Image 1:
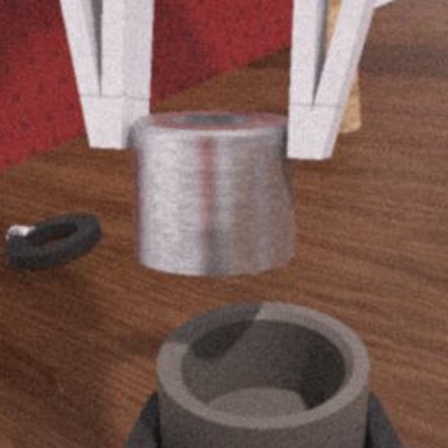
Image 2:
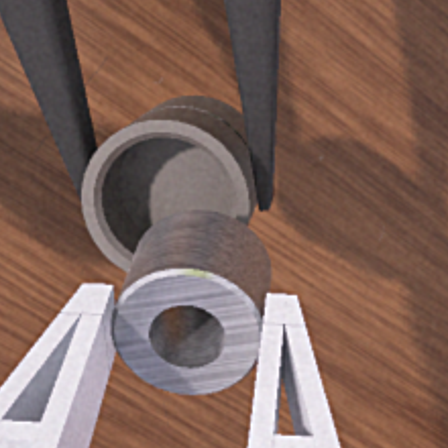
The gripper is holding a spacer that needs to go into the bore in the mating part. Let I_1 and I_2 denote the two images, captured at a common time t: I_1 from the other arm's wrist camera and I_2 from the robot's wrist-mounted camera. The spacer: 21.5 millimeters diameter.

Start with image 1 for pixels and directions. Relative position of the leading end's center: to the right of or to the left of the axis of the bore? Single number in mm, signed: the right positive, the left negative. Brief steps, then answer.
Leading end at (214, 251), bore at (263, 358)
Gap along the axis ≈ 11.0 mm
Pushed straight in, it lands at (216, 320)
Its miss has a component of 45.7 px to the left
Scale that way ≈ 7.35 px/mm
Offset = 45.7 / 7.35 = 6.2 mm
Answer: -6.2

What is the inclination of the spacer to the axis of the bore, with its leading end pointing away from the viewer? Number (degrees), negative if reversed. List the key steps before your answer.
Leading end at (214, 251)
10 mm back along its center line: (214, 178)
If it were straight, that would be at (213, 184)
The difference has a component of 7.1 px away from the viewer
At about 3.16 px/mm, that's 7.1 / 3.16 = 2.2 mm
Its rear end leans asin(2.2 / 10) = 13° that way, so its leading end points toward the viewer
Answer: -13

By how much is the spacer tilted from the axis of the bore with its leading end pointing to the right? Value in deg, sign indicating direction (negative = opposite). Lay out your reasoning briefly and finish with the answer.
Leading end at (214, 251)
10 mm back along its center line: (214, 178)
If it were straight, that would be at (213, 184)
The difference has a component of 1.1 px to the right
At about 7.64 px/mm, that's 1.1 / 7.64 = 0.1 mm
Its rear end leans asin(0.1 / 10) = 1° that way, so its leading end points to the left
Answer: -1

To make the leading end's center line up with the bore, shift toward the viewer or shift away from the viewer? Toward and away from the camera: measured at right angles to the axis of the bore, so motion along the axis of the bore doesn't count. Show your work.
Image 1: leading end at (214, 251), bore at (263, 358)
Image 2: leading end at (203, 271), bore at (165, 203)
Let g be the gap along the axis, d the offset away from image 1's camera, and s the offset to the right in image 1
s ≈ -6.2 mm
In image 1 it looks 14.2 mm out along the axis: 0.81 g + 0.58 d + 0.02 s = 14.2
In image 2 it looks 11.1 mm across the axis (right is positive): 0.77 d - 0.64 s = 11.1
Solving: g = 11.1 mm, d = 9.3 mm
Answer: toward
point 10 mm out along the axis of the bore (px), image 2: (152, 219)
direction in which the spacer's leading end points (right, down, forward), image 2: [0.00, -0.49, 0.87]
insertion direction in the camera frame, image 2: [0.03, -0.29, 0.96]
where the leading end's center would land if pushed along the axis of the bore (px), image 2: (213, 250)
